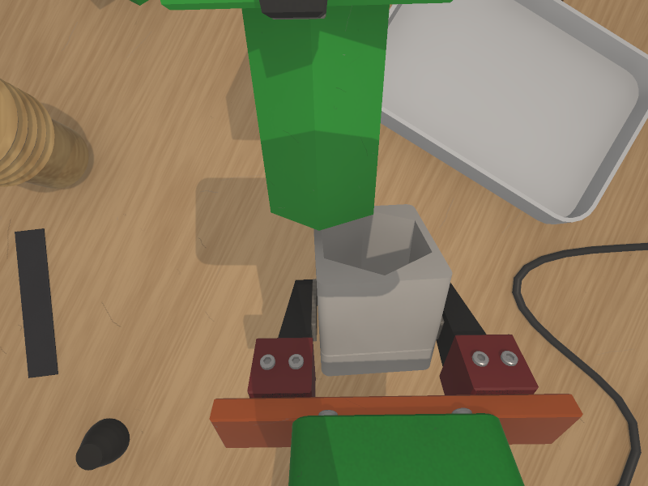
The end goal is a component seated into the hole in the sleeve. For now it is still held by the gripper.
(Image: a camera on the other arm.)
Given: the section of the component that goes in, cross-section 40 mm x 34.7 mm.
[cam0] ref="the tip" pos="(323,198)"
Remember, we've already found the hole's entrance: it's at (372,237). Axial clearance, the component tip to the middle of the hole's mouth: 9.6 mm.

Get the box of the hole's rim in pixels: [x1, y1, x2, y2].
[321, 210, 429, 273]
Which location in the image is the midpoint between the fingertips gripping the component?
(314,22)
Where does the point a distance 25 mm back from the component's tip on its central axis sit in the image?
(321,129)
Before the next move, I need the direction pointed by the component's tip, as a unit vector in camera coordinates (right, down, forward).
[0.02, 0.79, 0.61]
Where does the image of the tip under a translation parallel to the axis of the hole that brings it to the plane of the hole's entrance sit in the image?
(324,221)
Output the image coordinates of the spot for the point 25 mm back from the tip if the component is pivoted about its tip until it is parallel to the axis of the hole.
(321,127)
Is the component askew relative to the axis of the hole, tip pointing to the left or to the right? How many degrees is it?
0°
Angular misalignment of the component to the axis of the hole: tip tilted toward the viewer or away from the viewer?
away
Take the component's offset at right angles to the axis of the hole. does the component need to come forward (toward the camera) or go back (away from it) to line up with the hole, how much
forward, 11 mm
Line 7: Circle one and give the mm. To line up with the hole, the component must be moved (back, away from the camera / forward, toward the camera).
Forward, toward the camera, 11 mm
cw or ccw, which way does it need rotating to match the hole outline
ccw
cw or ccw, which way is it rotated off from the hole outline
cw
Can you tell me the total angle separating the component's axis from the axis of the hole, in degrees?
3
